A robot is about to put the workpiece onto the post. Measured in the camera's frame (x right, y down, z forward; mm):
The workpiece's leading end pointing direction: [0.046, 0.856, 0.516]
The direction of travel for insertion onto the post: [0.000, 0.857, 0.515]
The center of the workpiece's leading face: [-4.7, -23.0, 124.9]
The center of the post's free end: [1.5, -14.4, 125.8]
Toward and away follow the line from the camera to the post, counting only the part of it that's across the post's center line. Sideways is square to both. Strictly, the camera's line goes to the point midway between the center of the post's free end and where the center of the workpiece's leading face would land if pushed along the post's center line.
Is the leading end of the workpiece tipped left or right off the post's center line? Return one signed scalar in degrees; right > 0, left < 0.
3
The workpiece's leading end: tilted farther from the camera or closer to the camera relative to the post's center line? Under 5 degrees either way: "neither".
neither
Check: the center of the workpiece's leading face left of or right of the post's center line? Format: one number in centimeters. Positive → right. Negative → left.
-0.62
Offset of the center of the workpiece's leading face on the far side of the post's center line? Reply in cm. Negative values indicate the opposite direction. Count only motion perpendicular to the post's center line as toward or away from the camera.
0.37
